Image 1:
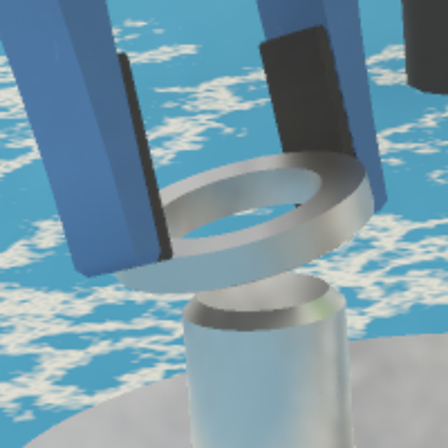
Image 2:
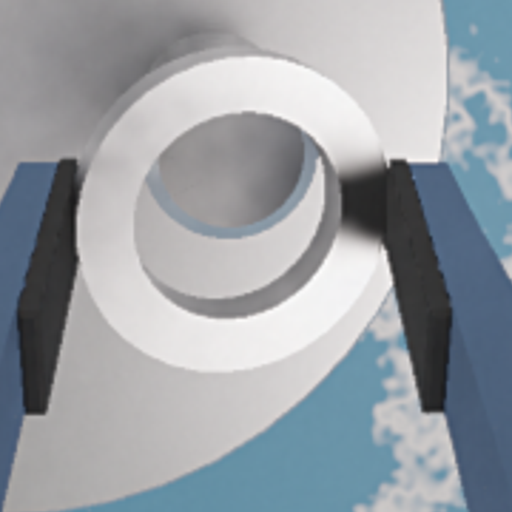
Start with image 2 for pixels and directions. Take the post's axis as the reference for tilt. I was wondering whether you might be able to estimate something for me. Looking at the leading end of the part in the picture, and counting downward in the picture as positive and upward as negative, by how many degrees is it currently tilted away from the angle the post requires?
-5.3°
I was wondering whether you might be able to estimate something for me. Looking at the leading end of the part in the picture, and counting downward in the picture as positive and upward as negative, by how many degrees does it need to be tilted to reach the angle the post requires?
+5.3°
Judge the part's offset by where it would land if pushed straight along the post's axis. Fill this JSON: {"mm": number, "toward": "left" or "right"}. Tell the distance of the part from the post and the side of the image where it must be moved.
{"mm": 1.0, "toward": "right"}
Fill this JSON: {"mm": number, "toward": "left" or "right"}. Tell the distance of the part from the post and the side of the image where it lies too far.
{"mm": 1.0, "toward": "left"}
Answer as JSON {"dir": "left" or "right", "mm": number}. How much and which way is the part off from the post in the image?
{"dir": "left", "mm": 1.0}
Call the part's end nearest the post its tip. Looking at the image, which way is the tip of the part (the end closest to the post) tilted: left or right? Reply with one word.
left
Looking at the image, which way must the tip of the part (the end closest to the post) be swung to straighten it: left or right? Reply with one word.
right
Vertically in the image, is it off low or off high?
Low
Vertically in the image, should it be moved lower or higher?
Higher
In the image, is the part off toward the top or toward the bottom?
Bottom
